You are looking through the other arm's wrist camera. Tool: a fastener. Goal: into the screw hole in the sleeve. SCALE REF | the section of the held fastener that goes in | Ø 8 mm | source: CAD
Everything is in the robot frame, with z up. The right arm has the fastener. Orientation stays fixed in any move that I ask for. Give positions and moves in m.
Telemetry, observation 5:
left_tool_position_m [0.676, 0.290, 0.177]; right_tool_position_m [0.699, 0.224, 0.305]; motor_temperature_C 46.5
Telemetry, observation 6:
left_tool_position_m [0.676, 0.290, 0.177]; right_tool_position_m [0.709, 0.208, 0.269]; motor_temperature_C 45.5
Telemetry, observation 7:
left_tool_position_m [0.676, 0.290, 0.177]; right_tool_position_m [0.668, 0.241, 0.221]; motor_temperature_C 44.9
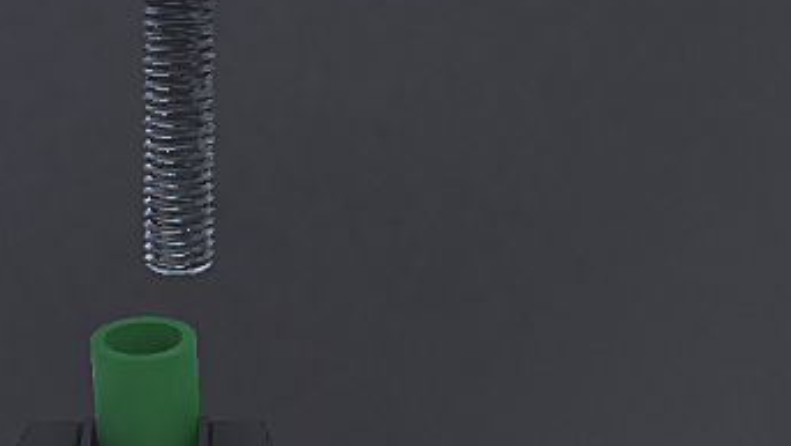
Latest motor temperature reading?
44.9 C
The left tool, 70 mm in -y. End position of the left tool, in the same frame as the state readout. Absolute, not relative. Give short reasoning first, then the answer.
Now at [0.676, 0.290, 0.177]
Move by [0.000, -0.070, 0.000]
x: 0.676 + 0.000 = 0.676
y: 0.290 - 0.070 = 0.220
z: 0.177 + 0.000 = 0.177
Answer: [0.676, 0.220, 0.177]
